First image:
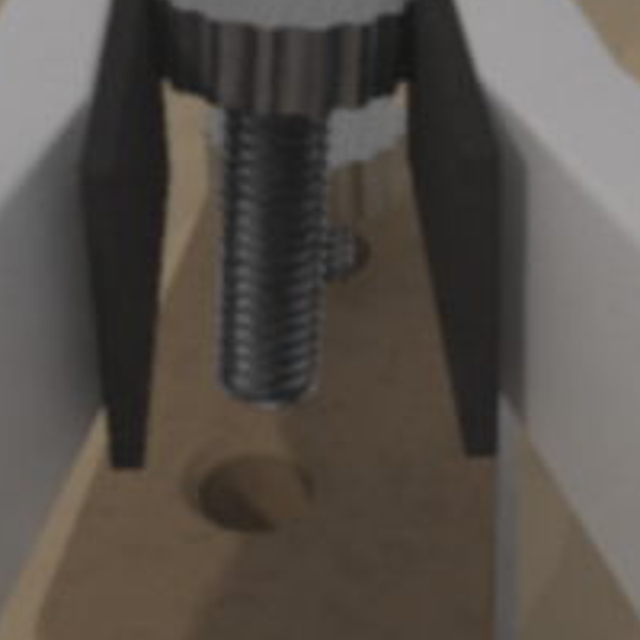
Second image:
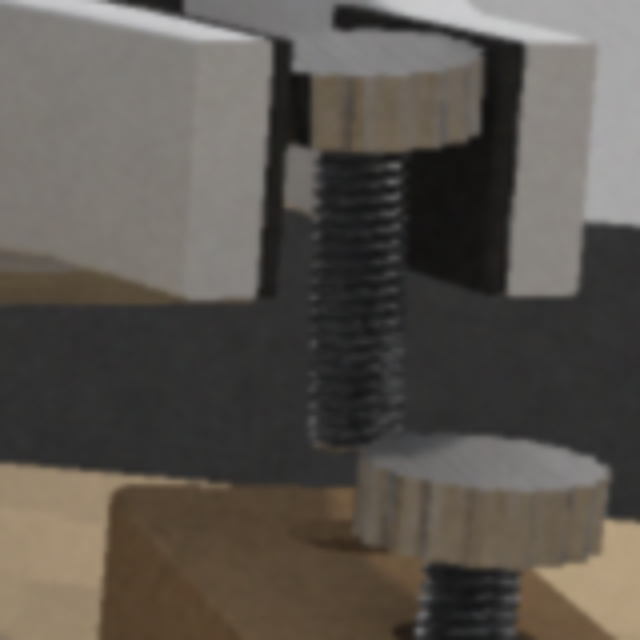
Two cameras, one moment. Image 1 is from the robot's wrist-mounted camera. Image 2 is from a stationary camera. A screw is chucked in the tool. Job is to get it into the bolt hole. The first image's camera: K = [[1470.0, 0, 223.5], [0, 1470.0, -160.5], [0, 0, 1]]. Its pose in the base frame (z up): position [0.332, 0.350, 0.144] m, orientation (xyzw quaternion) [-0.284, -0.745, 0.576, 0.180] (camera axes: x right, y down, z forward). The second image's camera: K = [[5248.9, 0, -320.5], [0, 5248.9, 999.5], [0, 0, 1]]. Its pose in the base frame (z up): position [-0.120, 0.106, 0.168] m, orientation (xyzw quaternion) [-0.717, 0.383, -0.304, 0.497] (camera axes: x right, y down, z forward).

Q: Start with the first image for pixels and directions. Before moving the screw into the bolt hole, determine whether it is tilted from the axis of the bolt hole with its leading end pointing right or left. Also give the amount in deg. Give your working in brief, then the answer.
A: Leading end at (265, 380)
20 mm back along its center line: (276, 136)
If it were straight, that would be at (251, 138)
The difference has a component of 24.6 px right
At about 14.02 px/mm, that's 24.6 / 14.02 = 1.8 mm
Its back end leans asin(1.8 / 20) = 5° that way, so its leading end points left
So: 5 degrees left
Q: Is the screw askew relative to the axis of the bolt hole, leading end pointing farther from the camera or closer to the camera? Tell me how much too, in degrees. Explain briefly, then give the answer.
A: Leading end at (265, 380)
20 mm back along its center line: (276, 136)
If it were straight, that would be at (251, 138)
The difference has a component of 1.7 px farther from the camera
At about 6.55 px/mm, that's 1.7 / 6.55 = 0.3 mm
Its back end leans asin(0.3 / 20) = 1° that way, so its leading end points closer to the camera
So: 1 degree closer
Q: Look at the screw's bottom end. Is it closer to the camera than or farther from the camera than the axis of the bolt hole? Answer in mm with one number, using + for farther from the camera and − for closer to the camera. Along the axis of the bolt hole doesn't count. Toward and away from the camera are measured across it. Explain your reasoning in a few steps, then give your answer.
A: The first image: leading end at (265, 380), bolt hole at (255, 478)
The second image: leading end at (355, 441), bolt hole at (355, 536)
Let g be the gap along the axis, d the offset away from the first image's camera, and s the offset to the right in the first image
s ≈ 1.2 mm
In the first image it looks 6.7 mm out along the axis: 0.77 g + 0.63 d = 6.7
In the second image it looks 7.7 mm out along the axis: 0.97 g - 0.2 d - 0.11 s = 7.7
Solving: g = 8.2 mm, d = 0.6 mm
So: 0.6
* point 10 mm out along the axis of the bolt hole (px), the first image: (248, 365)
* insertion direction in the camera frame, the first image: [0.06, 0.96, 0.27]
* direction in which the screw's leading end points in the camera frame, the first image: [-0.03, 0.97, 0.26]
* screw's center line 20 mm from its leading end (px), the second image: (360, 202)
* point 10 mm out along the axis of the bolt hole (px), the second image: (367, 418)
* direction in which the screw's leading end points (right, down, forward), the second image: [0.02, 0.93, 0.36]
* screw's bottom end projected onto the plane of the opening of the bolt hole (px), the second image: (345, 539)
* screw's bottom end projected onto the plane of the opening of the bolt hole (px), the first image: (271, 472)
